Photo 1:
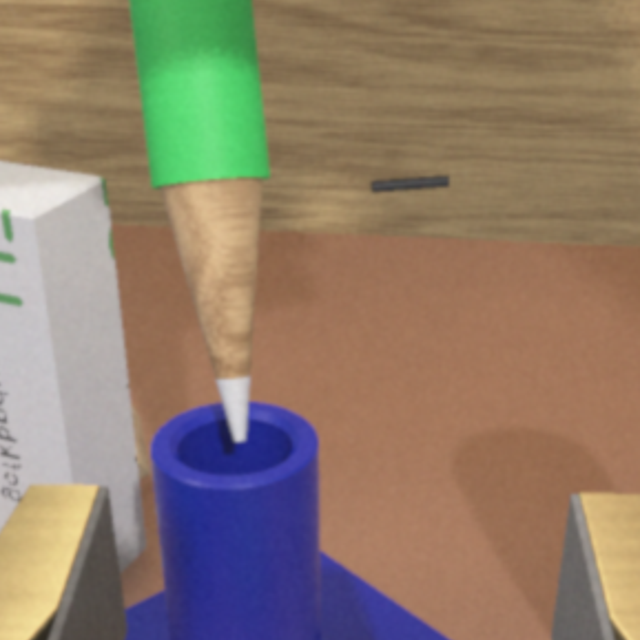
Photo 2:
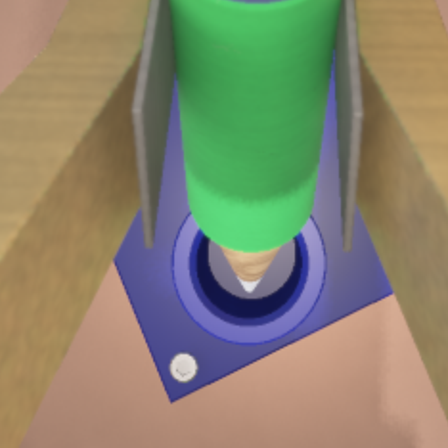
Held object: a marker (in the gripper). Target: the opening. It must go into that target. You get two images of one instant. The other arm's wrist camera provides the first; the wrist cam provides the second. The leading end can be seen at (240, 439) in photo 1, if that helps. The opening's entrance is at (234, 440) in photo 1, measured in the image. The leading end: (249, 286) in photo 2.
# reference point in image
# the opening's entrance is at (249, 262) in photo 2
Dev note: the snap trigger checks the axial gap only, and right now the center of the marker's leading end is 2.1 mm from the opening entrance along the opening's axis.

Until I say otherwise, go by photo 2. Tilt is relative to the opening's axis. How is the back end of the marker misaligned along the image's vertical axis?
Tilted up
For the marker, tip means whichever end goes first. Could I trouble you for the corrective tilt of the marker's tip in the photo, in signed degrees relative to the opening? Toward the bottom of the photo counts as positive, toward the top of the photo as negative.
-22.8°
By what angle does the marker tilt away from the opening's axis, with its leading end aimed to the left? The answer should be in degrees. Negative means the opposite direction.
1.0
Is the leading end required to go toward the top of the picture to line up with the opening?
Yes
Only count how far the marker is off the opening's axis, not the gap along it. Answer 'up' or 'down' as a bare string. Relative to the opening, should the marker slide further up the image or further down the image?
up
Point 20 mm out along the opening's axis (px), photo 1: (227, 318)
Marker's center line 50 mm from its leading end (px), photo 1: (200, 84)
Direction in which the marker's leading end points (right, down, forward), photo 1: [0.09, 0.98, 0.18]
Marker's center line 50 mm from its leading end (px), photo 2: (252, 144)
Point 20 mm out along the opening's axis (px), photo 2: (247, 269)
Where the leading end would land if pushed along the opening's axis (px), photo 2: (249, 285)
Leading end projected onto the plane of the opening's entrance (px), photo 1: (240, 452)
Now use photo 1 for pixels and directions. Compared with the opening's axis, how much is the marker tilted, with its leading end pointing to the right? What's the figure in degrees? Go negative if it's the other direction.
3.1
